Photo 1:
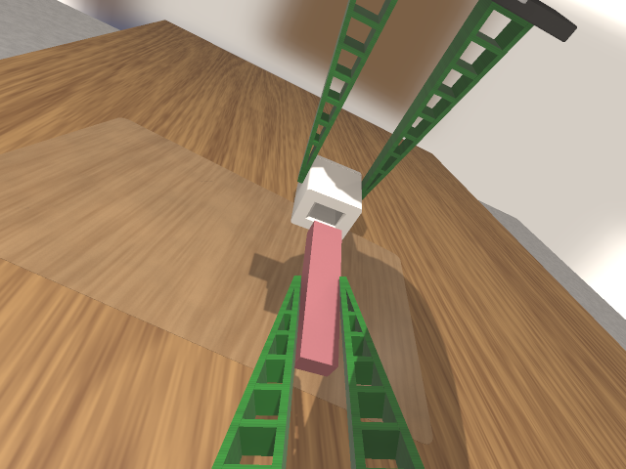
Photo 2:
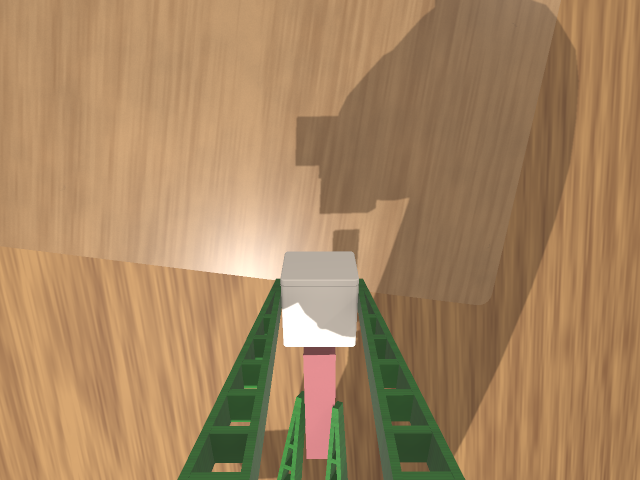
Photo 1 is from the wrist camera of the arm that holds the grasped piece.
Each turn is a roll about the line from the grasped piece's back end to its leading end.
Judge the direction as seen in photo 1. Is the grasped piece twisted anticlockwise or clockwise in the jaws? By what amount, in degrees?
23.0° clockwise
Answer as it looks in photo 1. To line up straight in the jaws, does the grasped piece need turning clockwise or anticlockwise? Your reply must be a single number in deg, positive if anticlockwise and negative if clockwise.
23.0
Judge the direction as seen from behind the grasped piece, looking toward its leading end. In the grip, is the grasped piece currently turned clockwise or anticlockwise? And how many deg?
23.0° clockwise
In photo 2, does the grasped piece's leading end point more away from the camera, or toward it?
Toward
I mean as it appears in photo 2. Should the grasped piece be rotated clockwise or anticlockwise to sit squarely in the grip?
Clockwise
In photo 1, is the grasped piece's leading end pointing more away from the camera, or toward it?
Away
